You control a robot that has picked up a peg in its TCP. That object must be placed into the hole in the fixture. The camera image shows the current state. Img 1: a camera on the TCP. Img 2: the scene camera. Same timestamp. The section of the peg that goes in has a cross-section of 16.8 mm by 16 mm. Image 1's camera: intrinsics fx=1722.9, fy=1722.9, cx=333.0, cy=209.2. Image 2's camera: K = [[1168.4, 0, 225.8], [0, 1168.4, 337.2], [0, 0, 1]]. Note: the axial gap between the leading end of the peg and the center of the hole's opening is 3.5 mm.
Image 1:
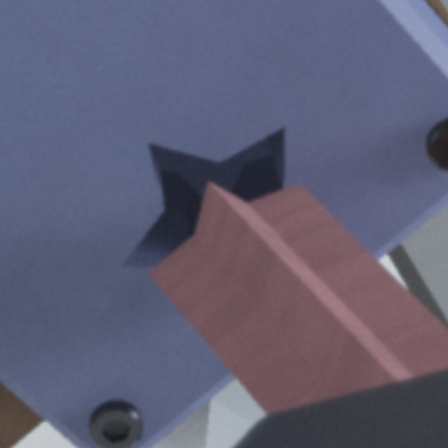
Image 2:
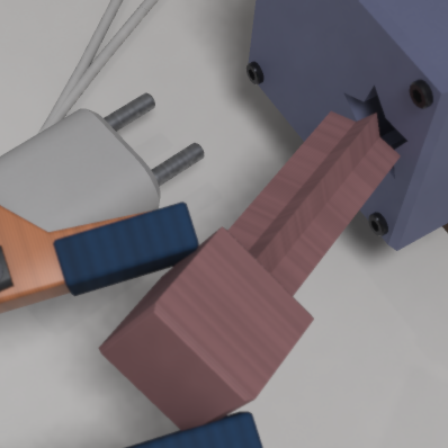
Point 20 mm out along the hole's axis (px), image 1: (245, 315)

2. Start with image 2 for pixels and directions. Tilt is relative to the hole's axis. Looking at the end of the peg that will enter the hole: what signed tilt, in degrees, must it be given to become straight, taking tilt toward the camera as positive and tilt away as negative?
22°

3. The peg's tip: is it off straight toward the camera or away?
Away, by 22°.
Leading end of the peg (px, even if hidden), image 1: (227, 243)

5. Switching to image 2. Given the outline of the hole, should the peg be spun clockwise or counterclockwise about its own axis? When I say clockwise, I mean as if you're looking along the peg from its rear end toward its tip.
Counterclockwise
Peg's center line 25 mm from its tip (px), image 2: (305, 211)

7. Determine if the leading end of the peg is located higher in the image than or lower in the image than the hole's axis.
Lower

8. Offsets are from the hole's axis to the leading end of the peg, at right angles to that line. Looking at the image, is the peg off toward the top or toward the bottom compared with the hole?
It's off toward the bottom of the image.
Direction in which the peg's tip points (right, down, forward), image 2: [0.51, -0.64, 0.58]
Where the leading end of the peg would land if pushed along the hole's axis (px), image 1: (224, 228)
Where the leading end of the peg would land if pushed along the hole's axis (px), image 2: (376, 133)

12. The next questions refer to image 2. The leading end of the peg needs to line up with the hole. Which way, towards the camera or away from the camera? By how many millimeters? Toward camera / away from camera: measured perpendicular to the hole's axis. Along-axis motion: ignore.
0.3 mm towards
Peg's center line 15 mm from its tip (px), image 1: (309, 332)
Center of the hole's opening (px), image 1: (226, 220)

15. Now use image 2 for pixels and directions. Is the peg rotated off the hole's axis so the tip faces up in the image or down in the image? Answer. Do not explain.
Up
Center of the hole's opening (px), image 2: (375, 129)
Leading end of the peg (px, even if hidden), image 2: (362, 140)
